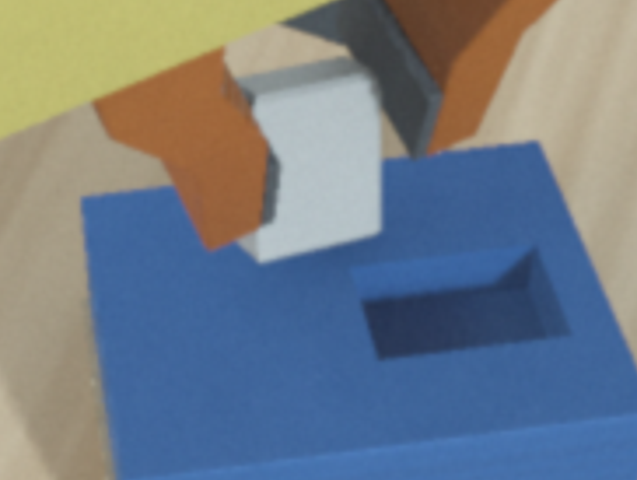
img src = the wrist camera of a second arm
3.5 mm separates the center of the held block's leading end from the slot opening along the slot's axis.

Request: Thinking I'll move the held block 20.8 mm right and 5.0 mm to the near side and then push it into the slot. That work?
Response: No. Tilt the held block's back end 4.2 degrees right and 20.8 degrees to the near side, pivoting on its leading end. Roll it 16.2 degrees clockwise, as seen from its back end. Then make that move, and guide it straight in.
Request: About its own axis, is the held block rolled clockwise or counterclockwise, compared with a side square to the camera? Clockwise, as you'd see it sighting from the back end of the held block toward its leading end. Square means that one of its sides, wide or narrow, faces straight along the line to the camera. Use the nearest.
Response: Counterclockwise
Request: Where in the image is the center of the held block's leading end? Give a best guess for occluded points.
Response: (304, 238)
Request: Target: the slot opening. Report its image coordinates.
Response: (459, 300)
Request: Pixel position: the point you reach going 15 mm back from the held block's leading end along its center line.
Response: (303, 136)
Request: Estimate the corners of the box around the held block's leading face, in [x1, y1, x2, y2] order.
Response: [238, 215, 371, 262]
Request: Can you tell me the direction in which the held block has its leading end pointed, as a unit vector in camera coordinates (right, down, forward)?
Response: [0.06, 0.92, 0.38]
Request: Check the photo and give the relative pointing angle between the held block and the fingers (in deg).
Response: 40.8 degrees
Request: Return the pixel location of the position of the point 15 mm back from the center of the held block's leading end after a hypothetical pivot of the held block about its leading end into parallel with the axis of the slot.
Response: (308, 160)
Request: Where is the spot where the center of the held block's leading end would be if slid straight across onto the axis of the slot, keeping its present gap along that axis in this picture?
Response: (461, 283)
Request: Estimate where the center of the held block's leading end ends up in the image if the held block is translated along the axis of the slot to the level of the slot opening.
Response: (304, 255)
